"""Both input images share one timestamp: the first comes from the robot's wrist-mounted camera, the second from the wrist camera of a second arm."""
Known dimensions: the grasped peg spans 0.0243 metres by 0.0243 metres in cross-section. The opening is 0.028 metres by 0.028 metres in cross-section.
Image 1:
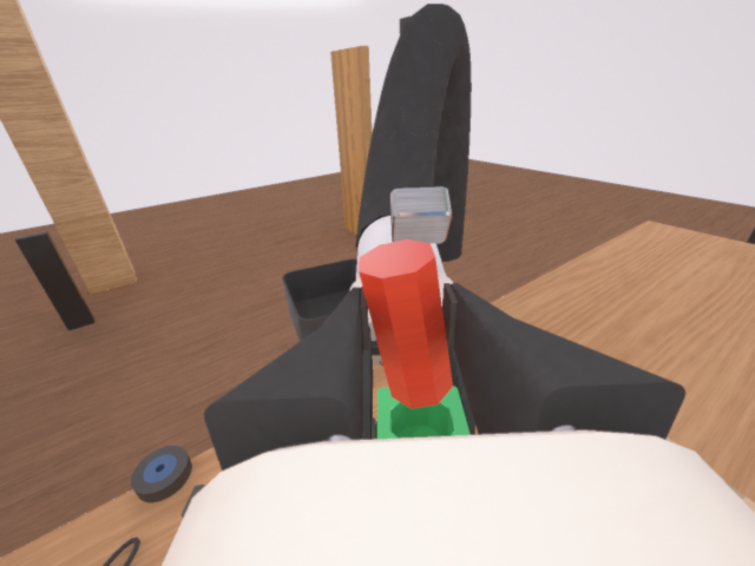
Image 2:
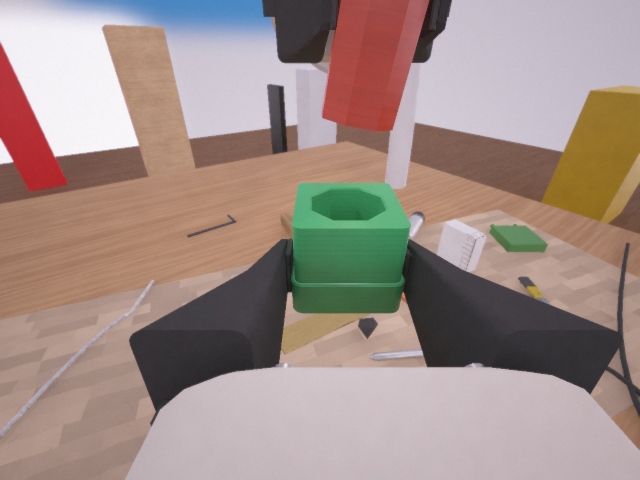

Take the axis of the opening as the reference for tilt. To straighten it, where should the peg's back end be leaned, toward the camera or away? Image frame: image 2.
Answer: It should be leaned toward the camera.
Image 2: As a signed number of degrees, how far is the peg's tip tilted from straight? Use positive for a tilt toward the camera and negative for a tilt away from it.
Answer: +2°
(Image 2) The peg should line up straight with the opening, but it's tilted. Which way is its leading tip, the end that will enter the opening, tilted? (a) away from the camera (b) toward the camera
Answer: b
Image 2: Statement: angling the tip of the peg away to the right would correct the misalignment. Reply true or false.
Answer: true
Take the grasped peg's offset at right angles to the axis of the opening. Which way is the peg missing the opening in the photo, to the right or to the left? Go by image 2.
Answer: It's missing it to the right.
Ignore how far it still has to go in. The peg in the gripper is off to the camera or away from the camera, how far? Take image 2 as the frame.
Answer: Away from the camera, 5 mm.
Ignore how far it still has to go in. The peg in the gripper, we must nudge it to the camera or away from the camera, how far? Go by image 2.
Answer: To the camera, 5 mm.
